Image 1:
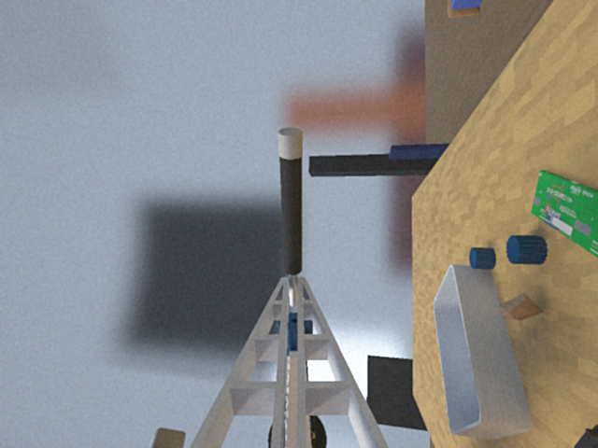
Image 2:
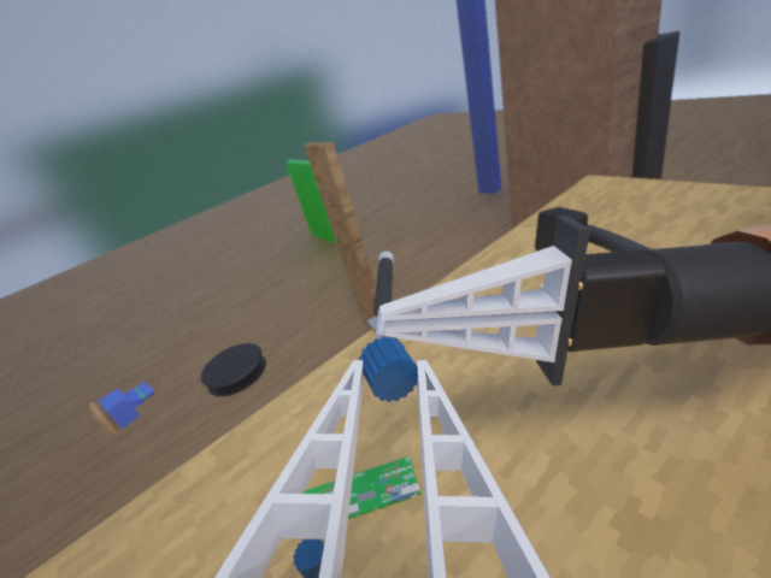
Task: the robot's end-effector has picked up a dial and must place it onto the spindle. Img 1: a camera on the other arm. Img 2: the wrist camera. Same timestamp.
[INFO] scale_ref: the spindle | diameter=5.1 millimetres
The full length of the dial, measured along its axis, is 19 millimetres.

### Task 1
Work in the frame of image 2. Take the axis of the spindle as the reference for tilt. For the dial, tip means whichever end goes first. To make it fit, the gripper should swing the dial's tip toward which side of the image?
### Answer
Right
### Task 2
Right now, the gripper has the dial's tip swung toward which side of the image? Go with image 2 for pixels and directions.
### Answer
Left
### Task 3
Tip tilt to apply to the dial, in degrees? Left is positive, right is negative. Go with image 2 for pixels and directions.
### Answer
-22°
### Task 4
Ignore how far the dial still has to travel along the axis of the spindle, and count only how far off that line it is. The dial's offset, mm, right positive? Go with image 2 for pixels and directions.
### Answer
1.1 mm
